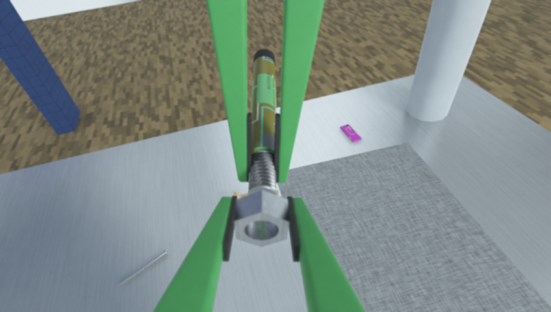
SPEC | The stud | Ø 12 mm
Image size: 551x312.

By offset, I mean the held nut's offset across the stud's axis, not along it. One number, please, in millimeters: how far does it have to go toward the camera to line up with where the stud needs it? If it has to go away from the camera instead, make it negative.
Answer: -3 mm
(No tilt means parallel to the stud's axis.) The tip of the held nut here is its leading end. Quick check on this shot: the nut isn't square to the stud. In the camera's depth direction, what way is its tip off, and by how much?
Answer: Away from the camera, 3°
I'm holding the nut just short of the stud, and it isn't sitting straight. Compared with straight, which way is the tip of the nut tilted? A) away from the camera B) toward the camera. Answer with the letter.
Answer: A
